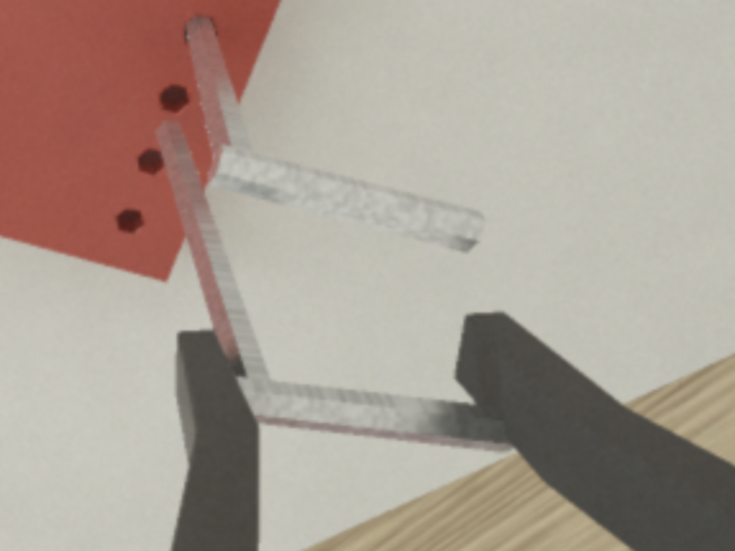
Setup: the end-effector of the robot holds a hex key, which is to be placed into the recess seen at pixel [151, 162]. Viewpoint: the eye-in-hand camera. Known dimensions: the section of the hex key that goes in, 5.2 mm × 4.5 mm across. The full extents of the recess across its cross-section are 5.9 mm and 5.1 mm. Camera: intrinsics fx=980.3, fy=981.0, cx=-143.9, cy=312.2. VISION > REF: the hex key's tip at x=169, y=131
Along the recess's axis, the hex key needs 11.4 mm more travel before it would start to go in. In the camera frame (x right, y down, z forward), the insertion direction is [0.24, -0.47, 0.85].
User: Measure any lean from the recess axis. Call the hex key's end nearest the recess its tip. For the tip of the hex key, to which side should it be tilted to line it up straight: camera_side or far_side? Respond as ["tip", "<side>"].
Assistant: ["tip", "far_side"]
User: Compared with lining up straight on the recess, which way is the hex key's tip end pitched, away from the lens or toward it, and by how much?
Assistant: Toward the lens, 5.4°
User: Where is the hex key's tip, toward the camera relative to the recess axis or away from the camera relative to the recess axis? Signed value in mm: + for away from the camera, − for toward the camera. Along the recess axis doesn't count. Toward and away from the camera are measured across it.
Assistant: -10
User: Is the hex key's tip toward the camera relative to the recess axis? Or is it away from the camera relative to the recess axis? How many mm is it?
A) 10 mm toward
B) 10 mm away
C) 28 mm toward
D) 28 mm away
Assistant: A
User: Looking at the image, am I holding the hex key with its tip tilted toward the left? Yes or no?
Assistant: Yes
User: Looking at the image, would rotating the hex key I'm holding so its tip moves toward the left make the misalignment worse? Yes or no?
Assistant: Yes
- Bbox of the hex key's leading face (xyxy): [155, 119, 183, 143]
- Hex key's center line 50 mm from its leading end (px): x=214, y=270
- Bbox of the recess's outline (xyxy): [137, 149, 165, 175]
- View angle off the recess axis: 19.9°
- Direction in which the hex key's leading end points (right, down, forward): [0.14, -0.54, 0.83]
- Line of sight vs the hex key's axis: 24.3°
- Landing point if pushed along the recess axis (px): x=167, y=113
